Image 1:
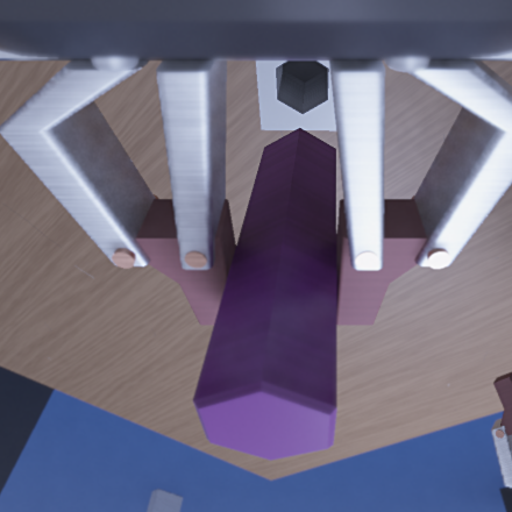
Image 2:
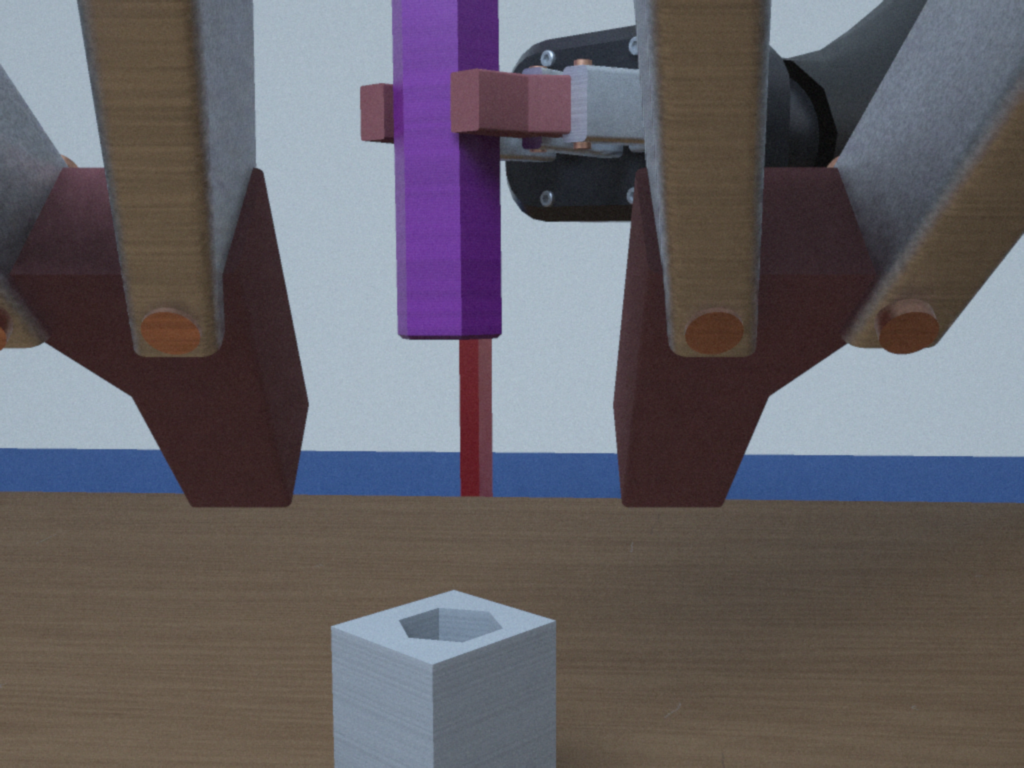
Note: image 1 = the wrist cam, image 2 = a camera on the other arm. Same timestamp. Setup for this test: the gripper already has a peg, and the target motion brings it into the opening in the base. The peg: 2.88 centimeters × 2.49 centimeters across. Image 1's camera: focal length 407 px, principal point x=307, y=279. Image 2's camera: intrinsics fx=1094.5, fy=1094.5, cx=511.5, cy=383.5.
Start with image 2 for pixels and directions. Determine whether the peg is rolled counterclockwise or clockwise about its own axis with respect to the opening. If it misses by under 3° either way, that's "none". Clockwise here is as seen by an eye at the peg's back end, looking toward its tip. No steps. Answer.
none
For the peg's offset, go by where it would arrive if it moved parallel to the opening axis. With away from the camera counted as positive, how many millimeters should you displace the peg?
1.6 mm
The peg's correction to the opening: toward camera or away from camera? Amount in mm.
Away from camera, 1.6 mm.
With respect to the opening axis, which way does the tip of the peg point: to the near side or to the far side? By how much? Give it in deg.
2° to the near side
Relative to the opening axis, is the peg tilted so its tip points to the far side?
no
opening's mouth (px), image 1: x=302, y=84
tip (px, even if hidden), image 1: x=300, y=165
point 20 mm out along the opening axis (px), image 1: x=301, y=100
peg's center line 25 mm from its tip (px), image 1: x=295, y=203
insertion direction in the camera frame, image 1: [0.02, -0.70, 0.71]
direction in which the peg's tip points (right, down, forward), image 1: [0.05, -0.69, 0.73]
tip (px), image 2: x=449, y=338
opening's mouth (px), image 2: x=450, y=624
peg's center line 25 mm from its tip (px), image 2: x=447, y=242
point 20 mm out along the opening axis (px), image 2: x=449, y=552
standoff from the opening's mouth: 78.0 mm
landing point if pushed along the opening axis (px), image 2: x=452, y=626
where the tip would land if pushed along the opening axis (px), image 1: x=305, y=85
